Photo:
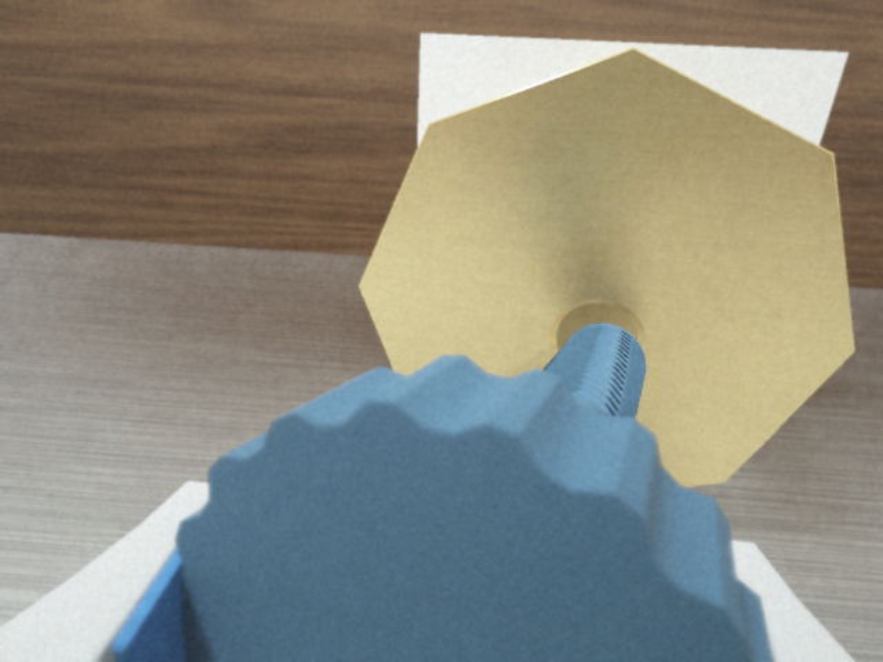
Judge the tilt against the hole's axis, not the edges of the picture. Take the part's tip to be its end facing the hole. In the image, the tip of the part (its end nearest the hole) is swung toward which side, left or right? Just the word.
right
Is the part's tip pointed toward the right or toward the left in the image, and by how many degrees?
Toward the right, 8°
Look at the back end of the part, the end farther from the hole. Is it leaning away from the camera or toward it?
Toward it
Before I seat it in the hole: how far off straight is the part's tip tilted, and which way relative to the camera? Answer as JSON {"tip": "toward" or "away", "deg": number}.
{"tip": "away", "deg": 13}
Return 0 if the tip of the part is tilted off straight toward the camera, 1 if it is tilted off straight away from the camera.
1
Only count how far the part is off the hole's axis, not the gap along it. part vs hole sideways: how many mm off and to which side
1.7 mm, right
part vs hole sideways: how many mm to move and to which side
1.7 mm, left
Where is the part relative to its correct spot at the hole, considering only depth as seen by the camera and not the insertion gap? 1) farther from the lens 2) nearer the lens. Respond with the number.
2
